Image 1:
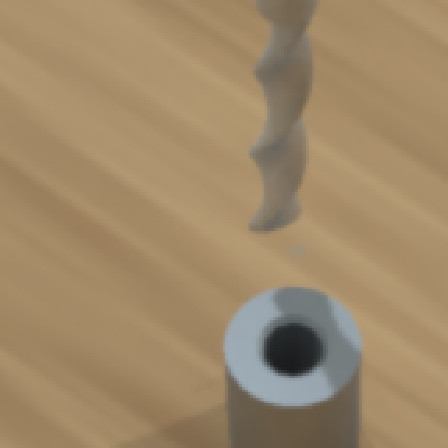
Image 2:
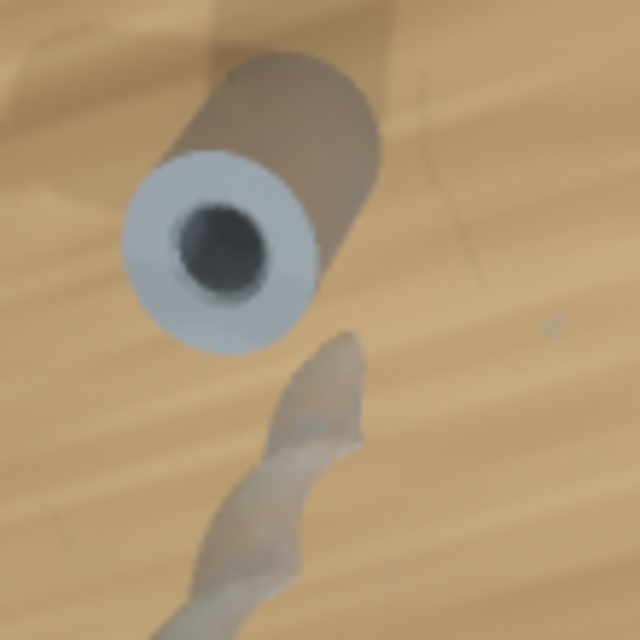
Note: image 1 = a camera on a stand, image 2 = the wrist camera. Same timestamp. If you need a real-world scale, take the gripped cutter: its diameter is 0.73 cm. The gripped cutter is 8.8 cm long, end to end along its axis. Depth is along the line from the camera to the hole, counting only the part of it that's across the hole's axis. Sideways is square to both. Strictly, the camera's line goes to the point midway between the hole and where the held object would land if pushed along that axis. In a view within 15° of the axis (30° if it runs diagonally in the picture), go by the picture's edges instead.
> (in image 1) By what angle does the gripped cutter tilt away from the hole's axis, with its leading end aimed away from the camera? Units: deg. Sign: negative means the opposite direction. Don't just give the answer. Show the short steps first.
If it were straight, the gripped cutter would be seen about 31° from end-on
It's seen about 31° from end-on
Its tail end leans 31 - 31 = 0°
Answer: 0

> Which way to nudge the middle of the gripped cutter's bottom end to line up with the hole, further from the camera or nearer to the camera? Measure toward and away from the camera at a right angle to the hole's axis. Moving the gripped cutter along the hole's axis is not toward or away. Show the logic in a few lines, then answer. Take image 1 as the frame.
Image 1: leading end at [274, 218], hole at [292, 346]
Image 2: leading end at [345, 373], hole at [218, 253]
Let g be the gap along the axis, d the offset away from image 1's camera, and s the offset to the right in image 1
s ≈ -2.0 mm
In image 1 it looks 16.2 mm out along the axis: 0.49 g + 0.87 d = 16.2
In image 2 it looks 13.7 mm across the axis (right is positive): 1.0 d + 0.07 s = 13.7
Solving: g = 8.5 mm, d = 13.8 mm
Answer: nearer

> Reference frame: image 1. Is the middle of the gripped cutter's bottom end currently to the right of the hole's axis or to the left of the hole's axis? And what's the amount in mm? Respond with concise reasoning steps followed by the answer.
Leading end at [274, 218], hole at [292, 346]
Gap along the axis ≈ 8.4 mm
Pushed straight in, it lands at [275, 252]
Its miss has a component of 15.7 px to the left
Scale that way ≈ 7.79 px/mm
Offset = 15.7 / 7.79 = 2.0 mm
Answer: left, 2.0 mm

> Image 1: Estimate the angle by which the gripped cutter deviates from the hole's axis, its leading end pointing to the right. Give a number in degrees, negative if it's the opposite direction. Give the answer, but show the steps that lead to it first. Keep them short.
Leading end at [274, 218]
30 mm back along its center line: [281, 90]
If it were straight, that would be at [271, 88]
The difference has a component of 9.9 px to the right
At about 8.36 px/mm, that's 9.9 / 8.36 = 1.2 mm
Its tail end leans asin(1.2 / 30) = 2° that way, so its leading end points to the left
Answer: -2

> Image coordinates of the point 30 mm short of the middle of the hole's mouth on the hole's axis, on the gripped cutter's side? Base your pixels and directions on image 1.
[291, 224]

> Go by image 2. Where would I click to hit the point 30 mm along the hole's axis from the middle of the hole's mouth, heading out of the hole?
[107, 421]

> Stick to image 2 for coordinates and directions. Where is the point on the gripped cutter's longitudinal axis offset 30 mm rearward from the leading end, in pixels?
[237, 583]

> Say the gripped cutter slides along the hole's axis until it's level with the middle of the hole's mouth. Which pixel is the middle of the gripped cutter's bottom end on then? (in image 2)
[368, 327]
